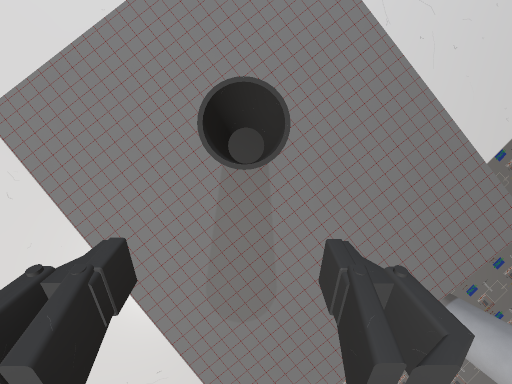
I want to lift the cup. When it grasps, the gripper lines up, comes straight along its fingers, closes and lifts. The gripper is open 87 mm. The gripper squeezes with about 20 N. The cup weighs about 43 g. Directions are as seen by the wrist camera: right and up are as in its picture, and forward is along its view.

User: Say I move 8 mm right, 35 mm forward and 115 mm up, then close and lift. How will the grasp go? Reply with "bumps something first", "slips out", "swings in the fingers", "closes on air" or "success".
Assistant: closes on air

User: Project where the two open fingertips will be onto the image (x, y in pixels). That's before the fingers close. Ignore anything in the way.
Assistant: (176, 53) and (318, 57)

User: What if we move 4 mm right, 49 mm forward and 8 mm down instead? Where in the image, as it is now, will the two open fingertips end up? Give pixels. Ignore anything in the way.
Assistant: (178, 250) and (307, 250)

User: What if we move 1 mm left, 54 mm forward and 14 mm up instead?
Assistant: (173, 216) and (298, 217)
